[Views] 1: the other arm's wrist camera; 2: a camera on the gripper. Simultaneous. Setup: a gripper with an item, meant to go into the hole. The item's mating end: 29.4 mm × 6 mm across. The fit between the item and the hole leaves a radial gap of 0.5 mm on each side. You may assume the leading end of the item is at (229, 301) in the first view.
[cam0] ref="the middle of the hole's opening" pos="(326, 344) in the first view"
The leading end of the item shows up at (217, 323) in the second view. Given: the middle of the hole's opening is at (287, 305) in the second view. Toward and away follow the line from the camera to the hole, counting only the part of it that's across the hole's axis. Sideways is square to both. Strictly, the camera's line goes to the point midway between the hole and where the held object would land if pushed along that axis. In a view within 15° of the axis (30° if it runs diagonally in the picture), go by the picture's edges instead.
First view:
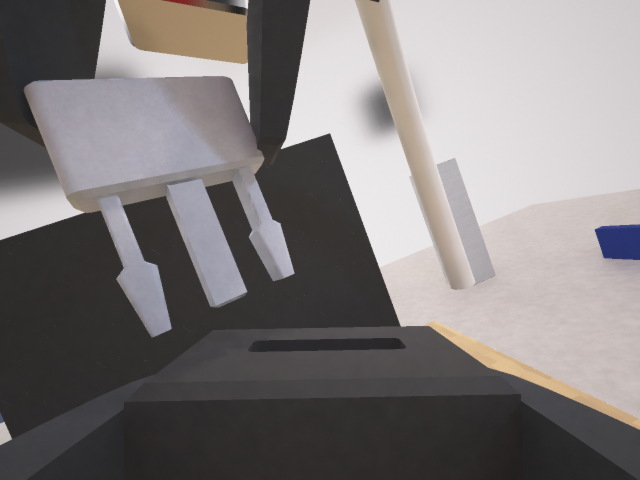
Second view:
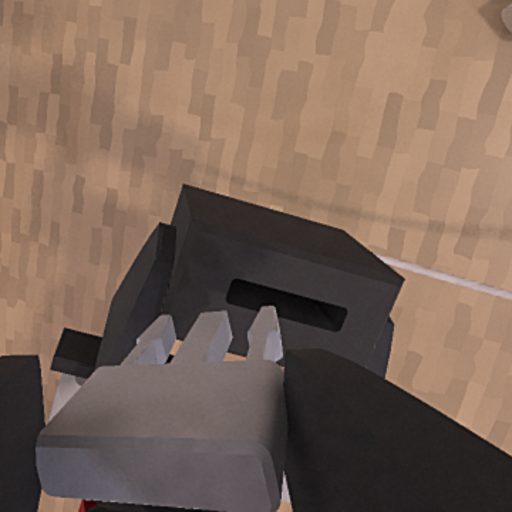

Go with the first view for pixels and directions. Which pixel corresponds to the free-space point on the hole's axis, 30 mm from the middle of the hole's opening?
(323, 194)
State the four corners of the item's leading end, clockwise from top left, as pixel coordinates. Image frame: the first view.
(152, 335), (284, 276), (295, 273), (151, 337)
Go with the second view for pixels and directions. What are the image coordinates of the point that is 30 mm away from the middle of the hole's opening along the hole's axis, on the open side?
(338, 394)
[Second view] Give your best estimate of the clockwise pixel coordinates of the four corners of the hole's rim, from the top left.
(232, 277), (349, 308), (339, 333), (223, 302)
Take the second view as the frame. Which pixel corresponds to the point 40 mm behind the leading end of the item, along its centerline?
(148, 460)
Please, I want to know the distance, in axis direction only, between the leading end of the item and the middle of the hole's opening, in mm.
9.6 mm
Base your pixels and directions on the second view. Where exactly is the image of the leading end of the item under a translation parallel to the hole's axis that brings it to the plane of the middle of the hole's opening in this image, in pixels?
(211, 301)
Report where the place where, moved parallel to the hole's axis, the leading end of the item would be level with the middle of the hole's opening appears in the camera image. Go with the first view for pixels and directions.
(229, 353)
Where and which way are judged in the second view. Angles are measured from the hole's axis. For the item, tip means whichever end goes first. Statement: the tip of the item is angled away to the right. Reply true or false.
true
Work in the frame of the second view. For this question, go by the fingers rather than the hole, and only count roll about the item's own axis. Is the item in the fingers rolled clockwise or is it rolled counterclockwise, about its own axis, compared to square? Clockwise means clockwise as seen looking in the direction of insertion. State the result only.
counterclockwise
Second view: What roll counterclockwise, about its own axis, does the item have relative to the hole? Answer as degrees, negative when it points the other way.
31
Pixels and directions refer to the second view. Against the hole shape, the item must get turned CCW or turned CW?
CW
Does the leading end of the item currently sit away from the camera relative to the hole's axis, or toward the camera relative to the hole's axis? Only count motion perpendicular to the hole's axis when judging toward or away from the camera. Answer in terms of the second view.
toward
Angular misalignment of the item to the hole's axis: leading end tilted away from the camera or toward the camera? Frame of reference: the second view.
away
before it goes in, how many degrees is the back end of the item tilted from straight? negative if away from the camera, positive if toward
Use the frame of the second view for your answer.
+13°
